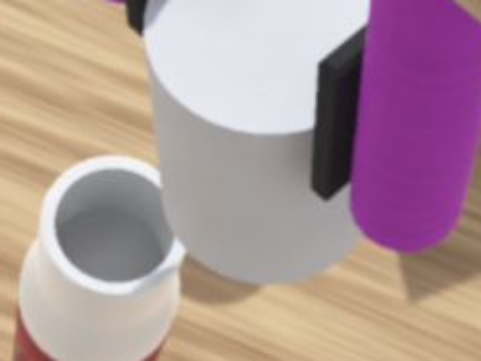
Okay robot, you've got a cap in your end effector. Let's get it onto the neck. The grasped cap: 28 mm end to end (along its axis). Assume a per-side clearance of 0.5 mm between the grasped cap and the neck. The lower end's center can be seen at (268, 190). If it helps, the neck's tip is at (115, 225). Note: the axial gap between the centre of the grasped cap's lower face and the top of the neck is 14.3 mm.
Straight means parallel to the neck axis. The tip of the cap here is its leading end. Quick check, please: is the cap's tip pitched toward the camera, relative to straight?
Yes

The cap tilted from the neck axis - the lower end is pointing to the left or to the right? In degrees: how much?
Right, 12°

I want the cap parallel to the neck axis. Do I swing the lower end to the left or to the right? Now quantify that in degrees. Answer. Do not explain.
Left, 12°

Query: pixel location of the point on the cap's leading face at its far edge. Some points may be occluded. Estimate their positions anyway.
(299, 104)

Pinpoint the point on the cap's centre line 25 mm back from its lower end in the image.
(269, 48)

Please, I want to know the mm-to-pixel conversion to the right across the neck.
9.4

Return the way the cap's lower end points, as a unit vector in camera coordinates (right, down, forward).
[-0.01, 0.42, 0.91]

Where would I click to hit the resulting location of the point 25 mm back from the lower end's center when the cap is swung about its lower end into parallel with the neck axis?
(316, 90)

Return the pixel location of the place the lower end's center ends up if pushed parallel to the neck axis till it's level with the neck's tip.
(246, 235)
